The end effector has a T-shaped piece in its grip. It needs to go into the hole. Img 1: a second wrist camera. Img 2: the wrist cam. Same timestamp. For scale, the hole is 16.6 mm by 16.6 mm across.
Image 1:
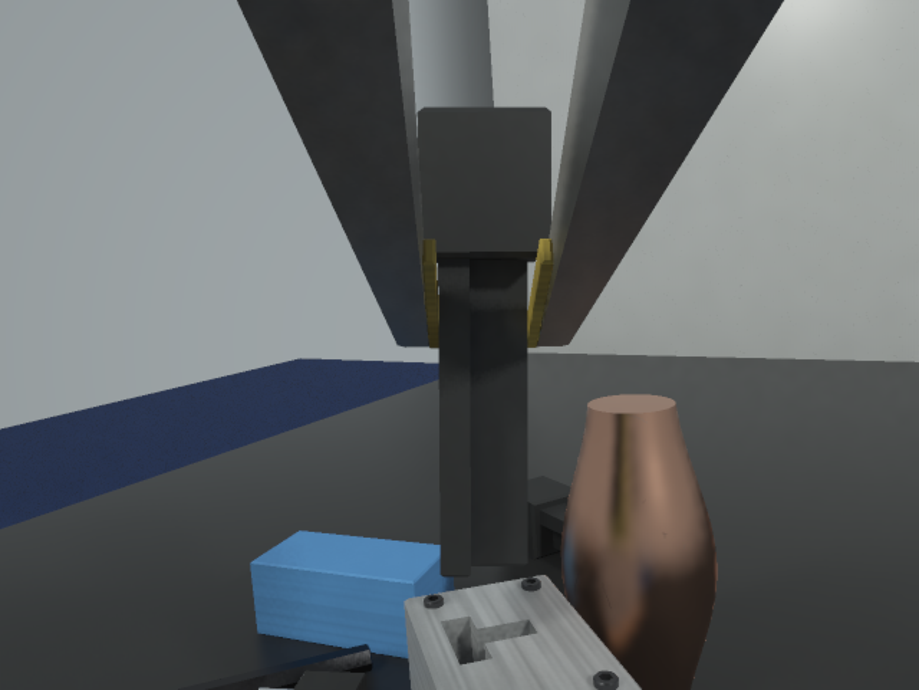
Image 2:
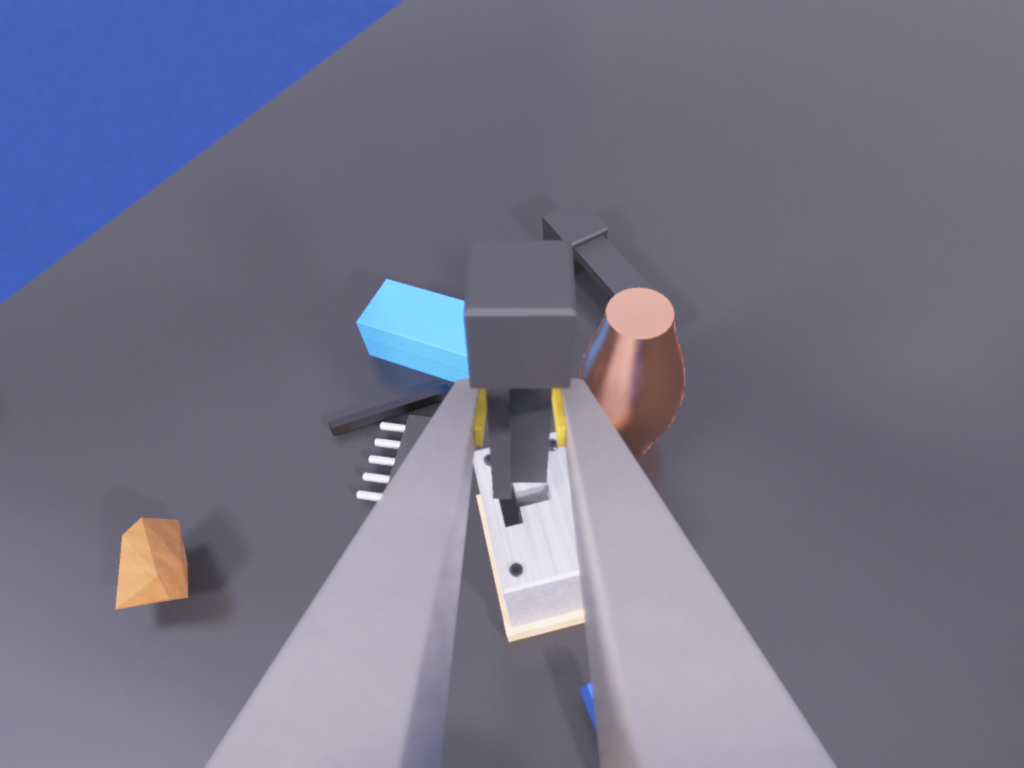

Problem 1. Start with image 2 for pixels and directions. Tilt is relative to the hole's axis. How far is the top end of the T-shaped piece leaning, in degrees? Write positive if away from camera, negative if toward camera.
+3°
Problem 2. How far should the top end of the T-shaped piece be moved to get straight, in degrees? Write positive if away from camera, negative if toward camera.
-3°
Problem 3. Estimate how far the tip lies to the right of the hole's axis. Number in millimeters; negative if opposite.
-1
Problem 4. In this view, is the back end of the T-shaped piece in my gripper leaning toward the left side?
No
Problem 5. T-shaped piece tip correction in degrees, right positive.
4
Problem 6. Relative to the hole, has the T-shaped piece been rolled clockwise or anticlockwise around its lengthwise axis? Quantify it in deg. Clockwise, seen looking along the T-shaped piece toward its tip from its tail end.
clockwise, 13°
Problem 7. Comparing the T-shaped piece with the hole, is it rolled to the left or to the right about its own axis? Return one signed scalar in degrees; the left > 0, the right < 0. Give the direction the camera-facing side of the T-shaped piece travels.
13
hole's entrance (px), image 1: [491, 634]
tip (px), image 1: [483, 562]
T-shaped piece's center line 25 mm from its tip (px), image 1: [483, 431]
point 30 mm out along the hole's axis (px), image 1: [481, 482]
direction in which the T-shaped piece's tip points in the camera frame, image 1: [0.01, 1.00, 0.06]
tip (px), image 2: [520, 476]
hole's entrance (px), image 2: [524, 497]
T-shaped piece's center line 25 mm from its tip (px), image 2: [520, 429]
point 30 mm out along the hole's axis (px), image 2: [518, 452]
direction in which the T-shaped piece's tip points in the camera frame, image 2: [0.01, 0.62, 0.78]
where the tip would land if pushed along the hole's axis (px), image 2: [522, 496]
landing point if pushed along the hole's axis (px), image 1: [488, 633]
